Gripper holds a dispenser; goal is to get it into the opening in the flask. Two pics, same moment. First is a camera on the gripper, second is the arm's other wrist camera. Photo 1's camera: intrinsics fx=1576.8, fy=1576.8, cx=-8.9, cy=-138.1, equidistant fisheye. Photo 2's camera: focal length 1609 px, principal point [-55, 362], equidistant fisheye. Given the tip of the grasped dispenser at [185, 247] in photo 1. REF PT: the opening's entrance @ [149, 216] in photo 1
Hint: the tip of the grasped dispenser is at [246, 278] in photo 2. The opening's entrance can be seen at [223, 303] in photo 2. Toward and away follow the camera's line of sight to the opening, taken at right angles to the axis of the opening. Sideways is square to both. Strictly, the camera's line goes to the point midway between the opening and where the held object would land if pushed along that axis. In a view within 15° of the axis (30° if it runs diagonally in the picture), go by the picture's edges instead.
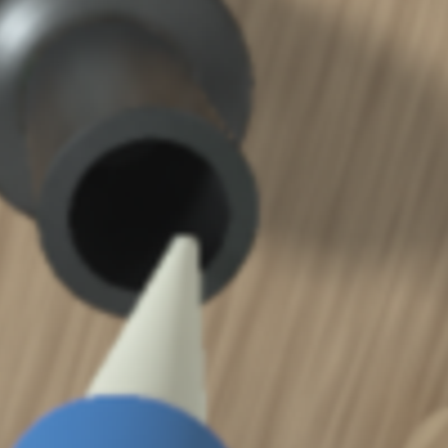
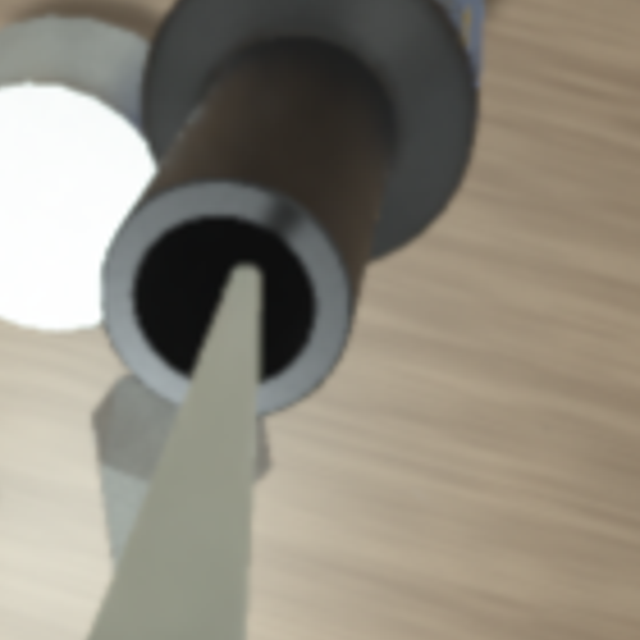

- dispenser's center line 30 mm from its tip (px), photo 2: [193, 531]
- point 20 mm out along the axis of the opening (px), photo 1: [173, 284]

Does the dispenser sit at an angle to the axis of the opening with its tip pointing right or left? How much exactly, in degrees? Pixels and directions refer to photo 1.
right, 11 degrees

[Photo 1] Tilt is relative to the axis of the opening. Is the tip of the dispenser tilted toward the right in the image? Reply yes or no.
yes
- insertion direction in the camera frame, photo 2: [0.32, -0.41, 0.85]
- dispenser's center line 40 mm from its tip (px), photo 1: [139, 434]
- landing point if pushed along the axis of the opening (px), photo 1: [182, 240]
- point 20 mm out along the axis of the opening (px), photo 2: [175, 412]
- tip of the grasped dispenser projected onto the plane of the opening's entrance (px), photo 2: [250, 267]
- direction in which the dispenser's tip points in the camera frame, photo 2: [0.26, -0.58, 0.77]

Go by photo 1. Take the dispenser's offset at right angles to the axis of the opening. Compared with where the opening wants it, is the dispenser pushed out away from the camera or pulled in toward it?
Pushed out

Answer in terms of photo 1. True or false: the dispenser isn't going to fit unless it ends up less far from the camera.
True
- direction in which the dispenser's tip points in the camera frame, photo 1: [0.19, -0.09, 0.98]

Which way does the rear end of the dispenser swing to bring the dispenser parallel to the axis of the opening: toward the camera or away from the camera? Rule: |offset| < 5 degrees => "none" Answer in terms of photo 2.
toward

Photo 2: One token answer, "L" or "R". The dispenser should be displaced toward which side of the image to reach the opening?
L
